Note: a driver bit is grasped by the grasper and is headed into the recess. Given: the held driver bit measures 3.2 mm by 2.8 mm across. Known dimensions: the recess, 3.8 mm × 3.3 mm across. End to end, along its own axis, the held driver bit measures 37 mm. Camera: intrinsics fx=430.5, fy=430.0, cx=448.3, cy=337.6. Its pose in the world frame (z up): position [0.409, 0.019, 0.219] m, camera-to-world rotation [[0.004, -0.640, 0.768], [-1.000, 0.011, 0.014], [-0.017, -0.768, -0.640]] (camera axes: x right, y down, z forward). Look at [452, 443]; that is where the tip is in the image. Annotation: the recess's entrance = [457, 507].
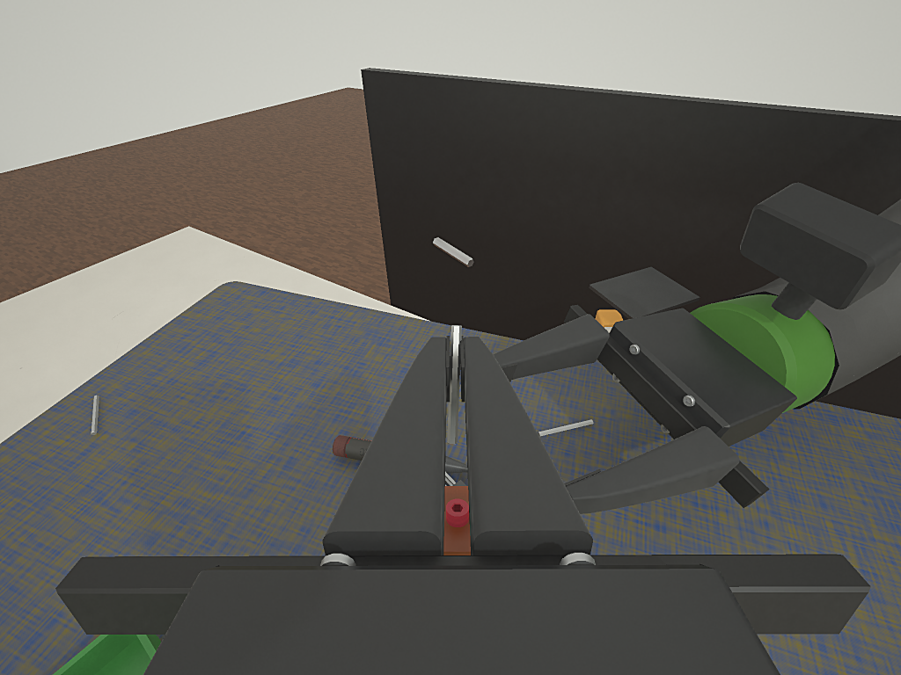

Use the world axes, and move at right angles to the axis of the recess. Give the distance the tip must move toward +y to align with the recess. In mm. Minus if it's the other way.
-1.4

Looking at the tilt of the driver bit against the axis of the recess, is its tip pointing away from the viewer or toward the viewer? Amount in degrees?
toward, 18.8°

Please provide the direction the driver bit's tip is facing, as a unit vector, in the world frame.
[-0.57, 0.05, -0.82]

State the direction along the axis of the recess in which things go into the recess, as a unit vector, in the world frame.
[-0.27, 0.00, -0.96]

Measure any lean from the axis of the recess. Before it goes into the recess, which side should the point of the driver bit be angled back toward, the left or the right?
It should be angled back toward the right.

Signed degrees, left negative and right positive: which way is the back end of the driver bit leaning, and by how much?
+2.8°

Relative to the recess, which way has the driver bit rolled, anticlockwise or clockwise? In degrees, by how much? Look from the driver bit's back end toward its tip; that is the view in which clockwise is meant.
Can't tell exactly from this view: probably between 24.0° clockwise and 8.0° anticlockwise. A closer look or another angle would help.

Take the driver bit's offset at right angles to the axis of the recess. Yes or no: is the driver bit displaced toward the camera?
No

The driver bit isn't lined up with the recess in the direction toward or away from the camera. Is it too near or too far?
Too far

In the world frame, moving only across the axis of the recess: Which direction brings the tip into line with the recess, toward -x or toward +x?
-x
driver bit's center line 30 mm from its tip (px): [455, 347]
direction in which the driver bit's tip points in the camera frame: [-0.04, 1.00, 0.09]
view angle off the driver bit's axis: 71.0°
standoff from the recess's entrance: 23.9 mm
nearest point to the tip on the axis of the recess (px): [456, 448]
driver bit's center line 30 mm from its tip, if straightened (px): [450, 357]
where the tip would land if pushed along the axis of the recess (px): [453, 501]
